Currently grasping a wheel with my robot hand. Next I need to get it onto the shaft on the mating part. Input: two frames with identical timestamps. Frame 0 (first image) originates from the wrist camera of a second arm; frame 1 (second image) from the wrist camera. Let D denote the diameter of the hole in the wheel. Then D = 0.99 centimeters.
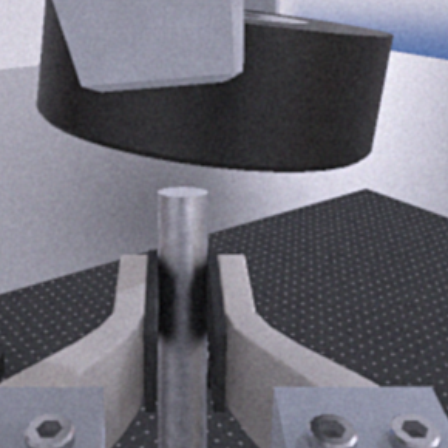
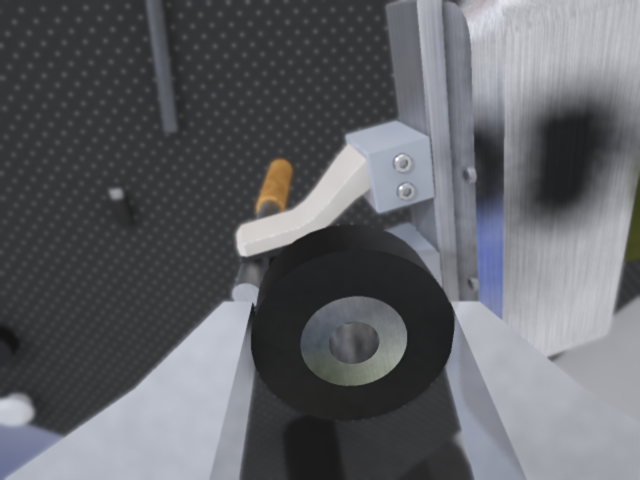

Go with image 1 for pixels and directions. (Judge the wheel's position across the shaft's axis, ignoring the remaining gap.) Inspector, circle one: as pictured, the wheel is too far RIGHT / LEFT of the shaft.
Right

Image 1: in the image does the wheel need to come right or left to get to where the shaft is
left

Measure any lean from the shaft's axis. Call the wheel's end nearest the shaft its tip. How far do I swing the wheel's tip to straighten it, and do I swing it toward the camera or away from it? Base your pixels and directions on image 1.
5.4°, toward the camera

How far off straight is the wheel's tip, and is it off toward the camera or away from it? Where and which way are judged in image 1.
5.4°, away from the camera

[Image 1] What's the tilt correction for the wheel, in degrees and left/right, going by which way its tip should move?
7.2° right

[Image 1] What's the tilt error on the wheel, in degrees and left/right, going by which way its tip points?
7.2° left

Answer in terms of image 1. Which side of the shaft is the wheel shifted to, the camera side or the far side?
The camera side, 26.0 mm.
